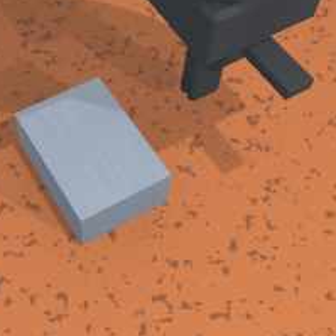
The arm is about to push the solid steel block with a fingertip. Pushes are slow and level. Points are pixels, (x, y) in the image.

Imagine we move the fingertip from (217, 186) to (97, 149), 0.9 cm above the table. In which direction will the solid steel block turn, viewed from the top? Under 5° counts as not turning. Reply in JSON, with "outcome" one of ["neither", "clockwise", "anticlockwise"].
{"outcome": "neither"}
